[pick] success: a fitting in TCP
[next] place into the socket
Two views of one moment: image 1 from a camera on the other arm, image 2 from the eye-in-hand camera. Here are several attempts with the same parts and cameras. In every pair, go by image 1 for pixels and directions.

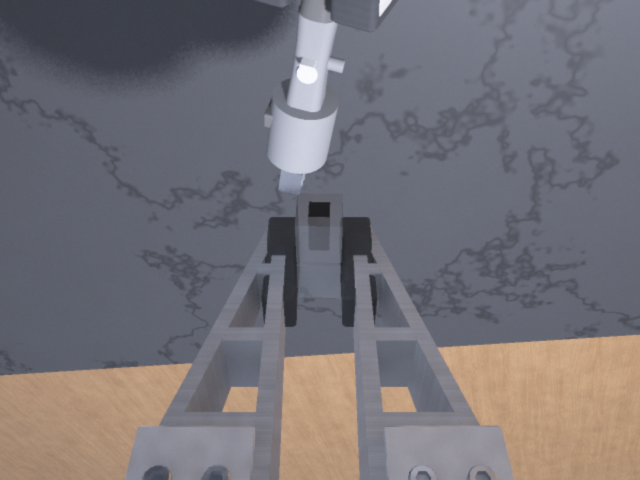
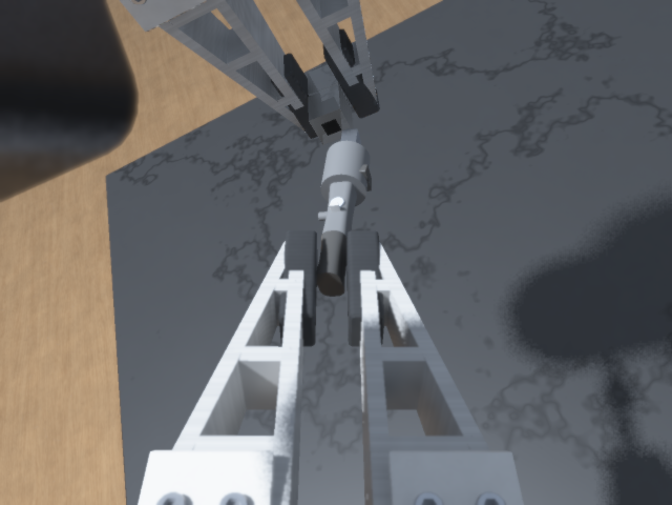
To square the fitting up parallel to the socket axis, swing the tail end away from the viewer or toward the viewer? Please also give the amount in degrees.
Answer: away, 2.6°
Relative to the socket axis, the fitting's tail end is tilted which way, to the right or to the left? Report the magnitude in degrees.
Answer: right, 8.8°
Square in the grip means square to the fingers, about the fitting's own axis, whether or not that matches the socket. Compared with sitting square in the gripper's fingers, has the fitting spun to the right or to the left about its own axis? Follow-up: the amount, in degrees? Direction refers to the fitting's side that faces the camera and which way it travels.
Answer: right, 14.3°
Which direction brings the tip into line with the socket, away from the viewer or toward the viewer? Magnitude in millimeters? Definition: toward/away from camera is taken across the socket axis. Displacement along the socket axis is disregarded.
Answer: toward, 0.8 mm
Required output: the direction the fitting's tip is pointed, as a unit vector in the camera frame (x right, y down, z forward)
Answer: [-0.15, 0.65, 0.75]
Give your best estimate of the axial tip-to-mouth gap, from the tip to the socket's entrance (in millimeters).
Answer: 4.7 mm

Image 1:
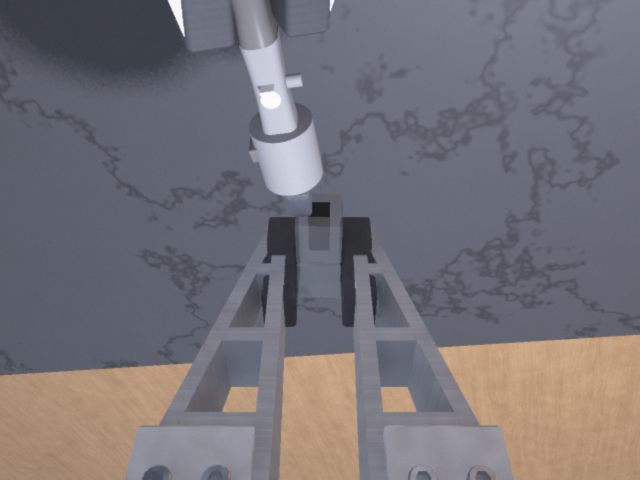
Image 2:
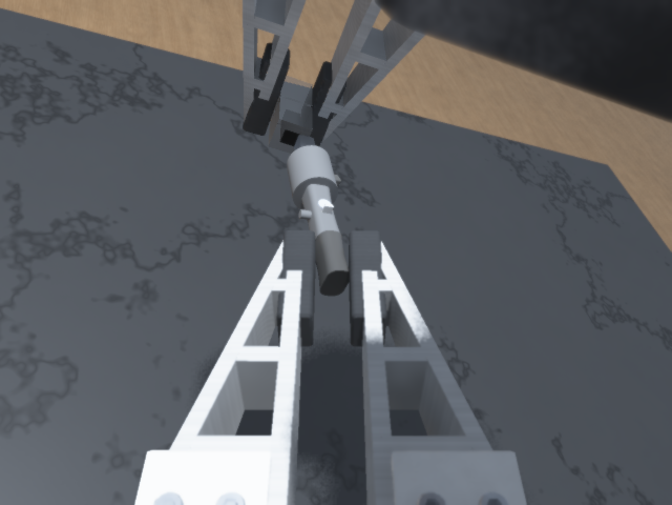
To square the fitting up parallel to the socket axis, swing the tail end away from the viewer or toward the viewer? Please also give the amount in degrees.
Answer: toward, 0.5°
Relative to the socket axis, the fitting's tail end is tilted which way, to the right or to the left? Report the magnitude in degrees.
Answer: left, 8.9°
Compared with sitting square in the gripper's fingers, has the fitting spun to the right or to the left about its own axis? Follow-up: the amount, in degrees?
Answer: left, 20.6°
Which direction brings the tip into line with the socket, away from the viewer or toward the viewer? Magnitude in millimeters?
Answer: away, 0.9 mm
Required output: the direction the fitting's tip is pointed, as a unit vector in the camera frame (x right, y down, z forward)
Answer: [0.16, 0.68, 0.72]
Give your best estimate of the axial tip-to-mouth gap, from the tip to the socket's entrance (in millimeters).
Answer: 0.4 mm

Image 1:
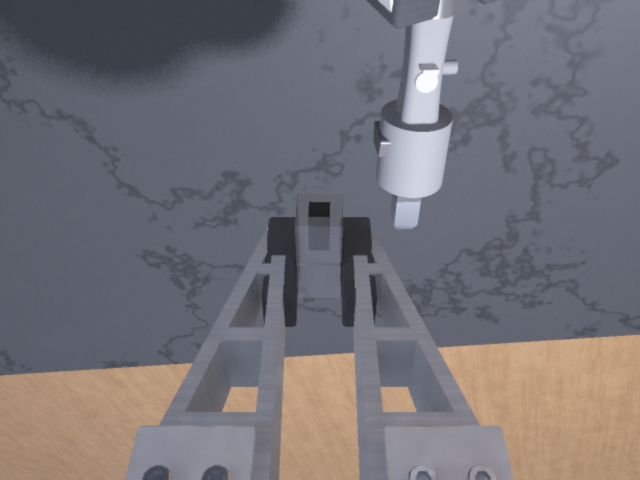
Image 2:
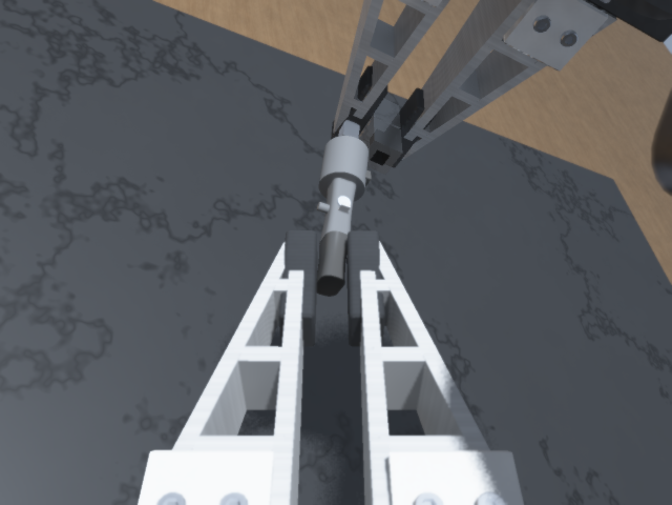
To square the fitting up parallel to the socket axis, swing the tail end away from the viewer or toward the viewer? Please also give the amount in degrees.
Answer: toward, 8.5°
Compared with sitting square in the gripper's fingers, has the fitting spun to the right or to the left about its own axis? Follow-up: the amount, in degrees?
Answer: left, 21.2°
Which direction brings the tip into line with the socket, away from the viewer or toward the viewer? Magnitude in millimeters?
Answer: away, 8.7 mm
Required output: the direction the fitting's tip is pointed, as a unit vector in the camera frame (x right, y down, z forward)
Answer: [-0.01, 0.78, 0.62]
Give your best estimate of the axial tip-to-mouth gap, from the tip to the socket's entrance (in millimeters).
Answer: 6.3 mm

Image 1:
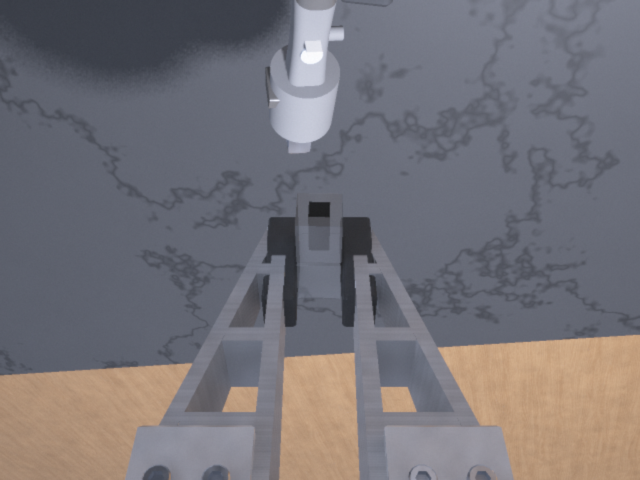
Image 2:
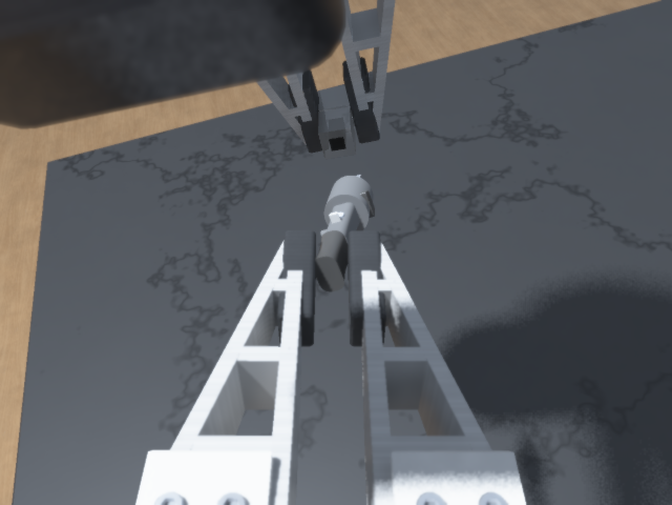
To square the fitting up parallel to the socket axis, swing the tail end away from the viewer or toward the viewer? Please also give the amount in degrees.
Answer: away, 17.2°
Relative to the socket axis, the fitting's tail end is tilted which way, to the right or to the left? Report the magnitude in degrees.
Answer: right, 4.9°
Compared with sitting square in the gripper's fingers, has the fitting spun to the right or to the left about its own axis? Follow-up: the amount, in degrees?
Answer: right, 20.8°
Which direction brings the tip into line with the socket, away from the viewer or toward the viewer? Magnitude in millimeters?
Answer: toward, 5.5 mm
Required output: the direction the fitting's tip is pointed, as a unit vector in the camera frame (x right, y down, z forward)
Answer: [-0.09, 0.44, 0.89]
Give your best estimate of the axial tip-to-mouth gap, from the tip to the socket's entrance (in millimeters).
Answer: 11.1 mm
